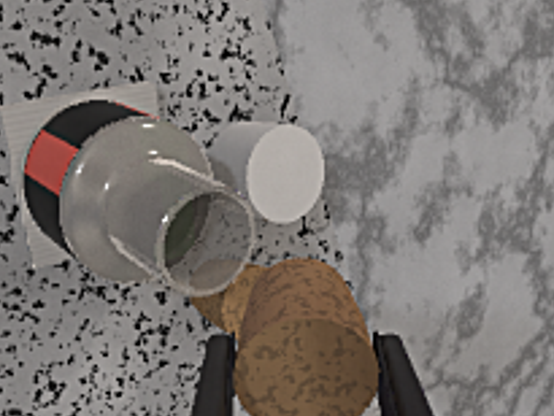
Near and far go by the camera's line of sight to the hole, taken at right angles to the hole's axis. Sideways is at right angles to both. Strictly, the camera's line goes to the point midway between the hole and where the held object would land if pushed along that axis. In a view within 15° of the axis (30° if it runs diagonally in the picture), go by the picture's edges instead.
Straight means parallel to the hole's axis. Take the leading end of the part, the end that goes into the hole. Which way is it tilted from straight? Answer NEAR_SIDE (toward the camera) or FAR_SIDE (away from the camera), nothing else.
FAR_SIDE
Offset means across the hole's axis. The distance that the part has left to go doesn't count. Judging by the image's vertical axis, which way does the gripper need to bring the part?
Up
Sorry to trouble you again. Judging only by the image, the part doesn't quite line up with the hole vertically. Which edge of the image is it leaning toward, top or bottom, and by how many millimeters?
Bottom, 1 mm
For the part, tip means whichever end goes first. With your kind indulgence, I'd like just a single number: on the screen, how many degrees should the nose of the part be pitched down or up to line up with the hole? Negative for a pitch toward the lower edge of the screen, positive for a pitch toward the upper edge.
-25°
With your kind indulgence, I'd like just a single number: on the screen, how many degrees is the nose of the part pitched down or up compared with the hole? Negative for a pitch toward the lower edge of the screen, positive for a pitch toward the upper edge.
+25°
